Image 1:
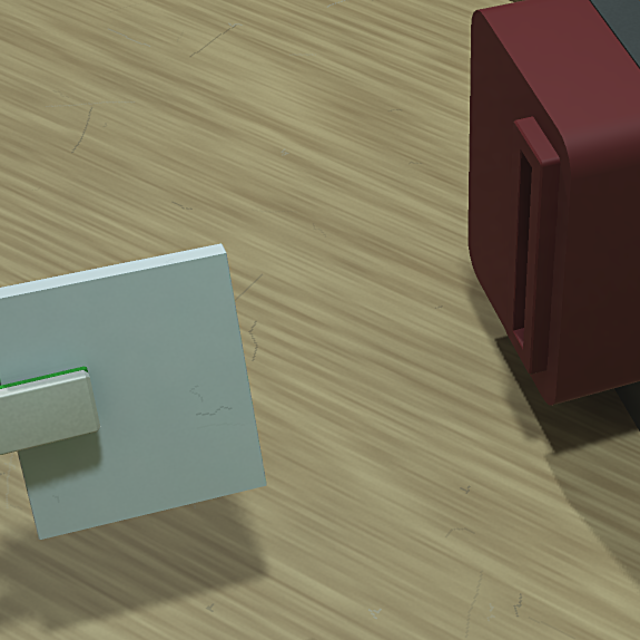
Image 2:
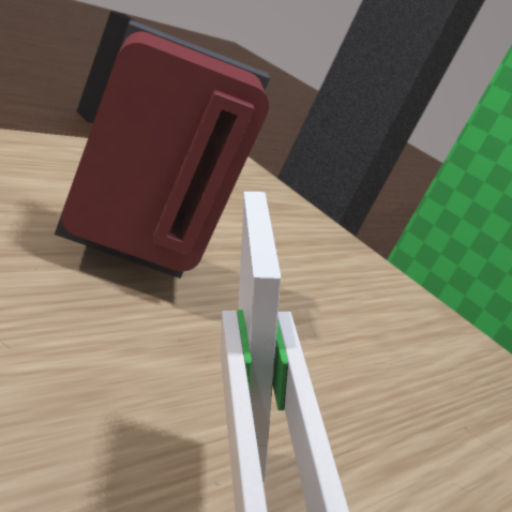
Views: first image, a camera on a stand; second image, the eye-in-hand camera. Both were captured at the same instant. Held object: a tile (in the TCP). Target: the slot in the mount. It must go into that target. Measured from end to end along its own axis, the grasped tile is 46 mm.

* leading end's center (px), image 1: (245, 367)
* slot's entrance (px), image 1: (521, 253)
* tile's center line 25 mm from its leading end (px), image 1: (120, 395)
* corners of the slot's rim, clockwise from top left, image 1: (520, 150), (531, 167), (522, 348), (512, 330)
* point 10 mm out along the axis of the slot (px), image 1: (478, 264)
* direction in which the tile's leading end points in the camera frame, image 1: [0.94, -0.21, 0.26]
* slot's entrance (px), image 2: (201, 178)
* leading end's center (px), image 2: (249, 279)
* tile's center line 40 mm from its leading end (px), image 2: (258, 368)
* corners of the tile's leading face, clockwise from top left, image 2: (244, 191), (264, 191), (254, 359), (235, 358)
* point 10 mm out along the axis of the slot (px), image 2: (202, 188)
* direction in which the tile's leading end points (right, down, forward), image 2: [0.07, -0.36, 0.93]
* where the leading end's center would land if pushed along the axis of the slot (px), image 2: (233, 190)
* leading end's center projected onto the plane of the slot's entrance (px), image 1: (543, 291)
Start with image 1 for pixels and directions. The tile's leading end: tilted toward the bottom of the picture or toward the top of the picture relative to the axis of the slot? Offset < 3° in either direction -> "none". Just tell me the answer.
none
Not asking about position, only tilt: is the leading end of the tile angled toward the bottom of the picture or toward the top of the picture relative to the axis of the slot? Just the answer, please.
down
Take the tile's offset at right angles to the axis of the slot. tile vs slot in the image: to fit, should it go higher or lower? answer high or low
high
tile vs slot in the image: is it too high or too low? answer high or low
low
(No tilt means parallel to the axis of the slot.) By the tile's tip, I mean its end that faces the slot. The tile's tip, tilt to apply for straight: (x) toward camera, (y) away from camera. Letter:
y
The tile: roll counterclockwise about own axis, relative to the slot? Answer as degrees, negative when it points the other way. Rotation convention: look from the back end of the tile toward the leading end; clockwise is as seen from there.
21
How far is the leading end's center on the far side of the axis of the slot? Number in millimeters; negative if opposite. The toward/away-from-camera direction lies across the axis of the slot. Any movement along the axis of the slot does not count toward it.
-9
